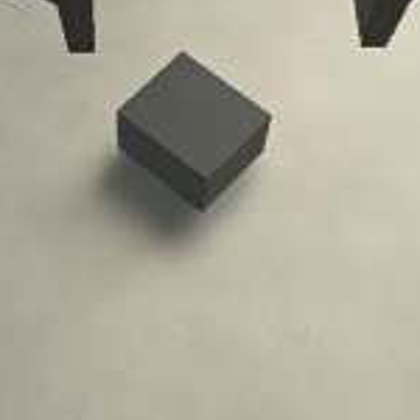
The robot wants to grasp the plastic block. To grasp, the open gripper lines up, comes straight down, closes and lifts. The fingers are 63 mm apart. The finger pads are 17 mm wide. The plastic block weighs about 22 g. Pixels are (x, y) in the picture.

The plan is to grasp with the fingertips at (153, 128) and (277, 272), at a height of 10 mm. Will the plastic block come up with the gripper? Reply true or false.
false
